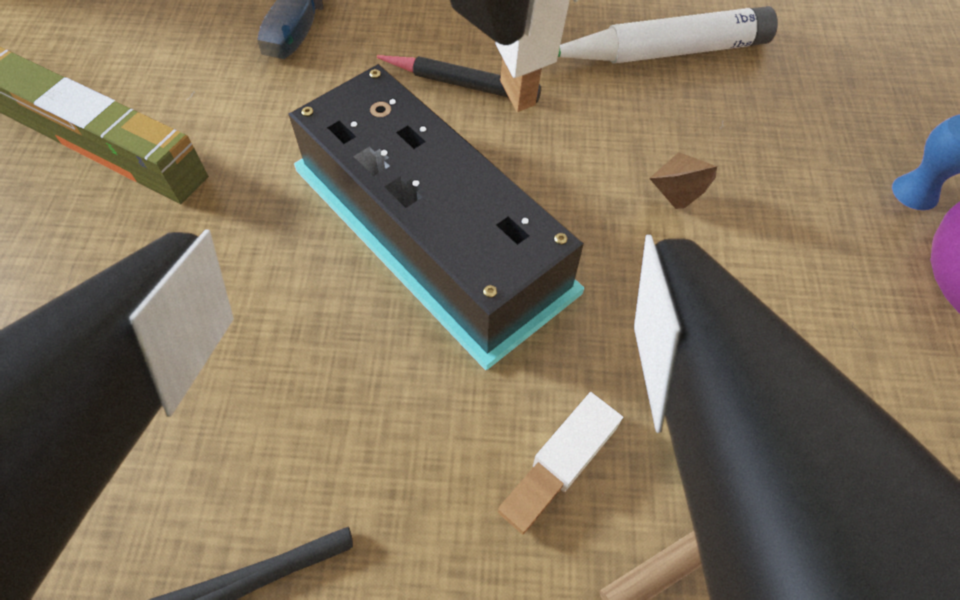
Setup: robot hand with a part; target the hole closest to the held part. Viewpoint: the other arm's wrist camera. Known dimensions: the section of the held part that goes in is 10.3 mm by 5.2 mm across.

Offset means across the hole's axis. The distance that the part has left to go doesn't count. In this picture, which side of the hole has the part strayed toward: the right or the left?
It has strayed toward the left.
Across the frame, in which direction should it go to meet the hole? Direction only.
right
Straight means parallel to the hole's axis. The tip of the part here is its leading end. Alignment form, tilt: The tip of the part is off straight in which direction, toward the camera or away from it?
The tip is off straight by 15° away from the camera.
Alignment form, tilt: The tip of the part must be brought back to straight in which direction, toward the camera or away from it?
The tip must be brought back 15° toward the camera.
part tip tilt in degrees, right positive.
-2
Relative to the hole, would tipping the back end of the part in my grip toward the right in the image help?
No
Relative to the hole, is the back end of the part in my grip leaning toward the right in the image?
Yes
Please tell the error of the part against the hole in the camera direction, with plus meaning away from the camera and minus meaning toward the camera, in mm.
+2 mm
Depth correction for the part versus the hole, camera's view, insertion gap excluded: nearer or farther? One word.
nearer
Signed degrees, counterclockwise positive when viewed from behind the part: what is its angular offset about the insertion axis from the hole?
-17
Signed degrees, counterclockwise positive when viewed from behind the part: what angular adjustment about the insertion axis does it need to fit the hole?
+17
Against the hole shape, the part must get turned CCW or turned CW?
CCW
